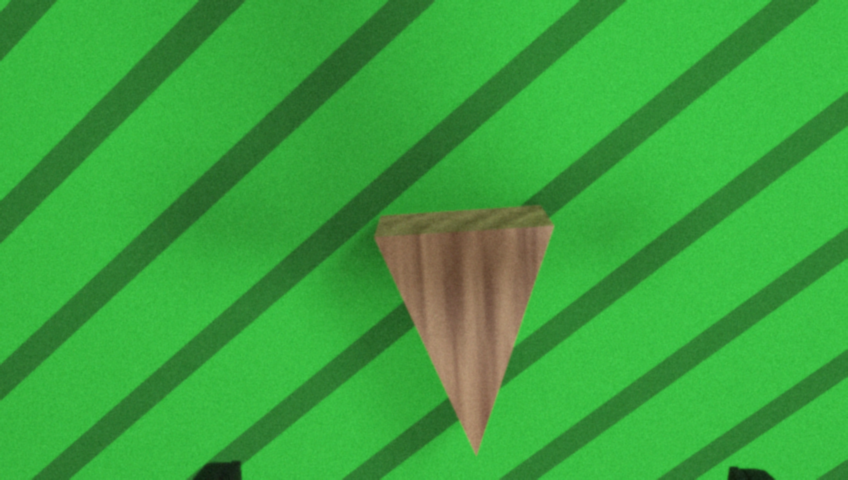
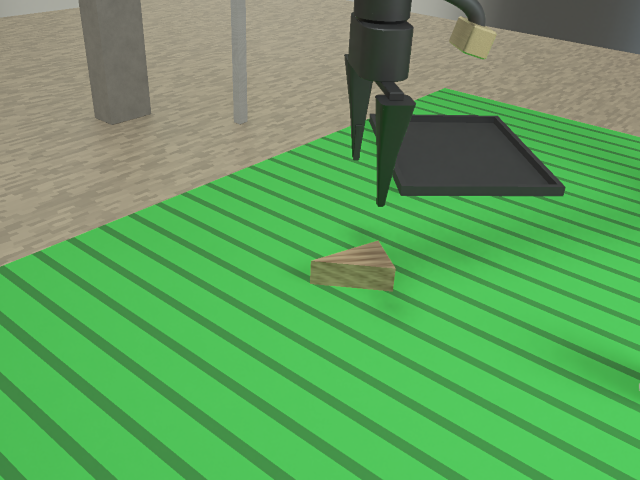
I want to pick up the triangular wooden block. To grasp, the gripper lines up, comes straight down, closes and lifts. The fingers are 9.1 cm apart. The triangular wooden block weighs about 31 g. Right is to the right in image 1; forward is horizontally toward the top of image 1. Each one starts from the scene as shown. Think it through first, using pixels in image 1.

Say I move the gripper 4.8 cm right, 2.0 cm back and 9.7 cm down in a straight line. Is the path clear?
Path of the gripper's tip: [483, 476] to [606, 349]
Height above the table: 10.5 cm to 0.8 cm
After 9.1 cm, a finger hits the triangular wooden block at [444, 370].
Answer: No

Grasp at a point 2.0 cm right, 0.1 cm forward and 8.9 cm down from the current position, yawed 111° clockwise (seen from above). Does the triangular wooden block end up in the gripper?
Open fingertips: [472, 418] and [591, 166]
Their height above the table: 1.6 cm
Way in: a finger hits the triangular wooden block at [481, 437].
Answer: No
